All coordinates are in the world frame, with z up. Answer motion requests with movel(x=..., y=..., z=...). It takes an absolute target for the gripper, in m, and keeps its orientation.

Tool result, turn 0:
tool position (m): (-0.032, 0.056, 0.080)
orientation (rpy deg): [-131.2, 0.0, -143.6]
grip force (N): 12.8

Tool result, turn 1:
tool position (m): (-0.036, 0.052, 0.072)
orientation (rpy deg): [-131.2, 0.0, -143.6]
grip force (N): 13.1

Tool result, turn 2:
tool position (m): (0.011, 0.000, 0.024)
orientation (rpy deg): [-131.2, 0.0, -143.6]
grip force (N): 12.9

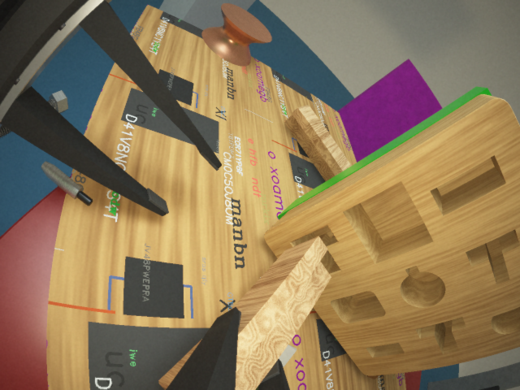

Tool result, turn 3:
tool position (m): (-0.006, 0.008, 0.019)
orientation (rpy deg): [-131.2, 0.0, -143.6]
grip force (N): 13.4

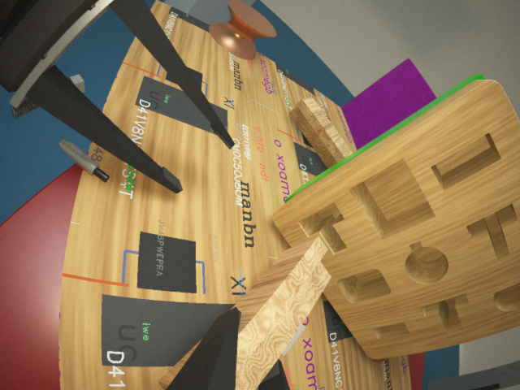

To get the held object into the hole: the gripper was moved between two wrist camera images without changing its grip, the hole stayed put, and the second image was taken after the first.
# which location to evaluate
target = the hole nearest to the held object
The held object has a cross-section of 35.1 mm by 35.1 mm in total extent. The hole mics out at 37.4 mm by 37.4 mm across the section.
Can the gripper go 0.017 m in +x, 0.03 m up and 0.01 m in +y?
movel(x=0.011, y=0.018, z=0.049)

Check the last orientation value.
[-131.2, 0.0, -143.6]
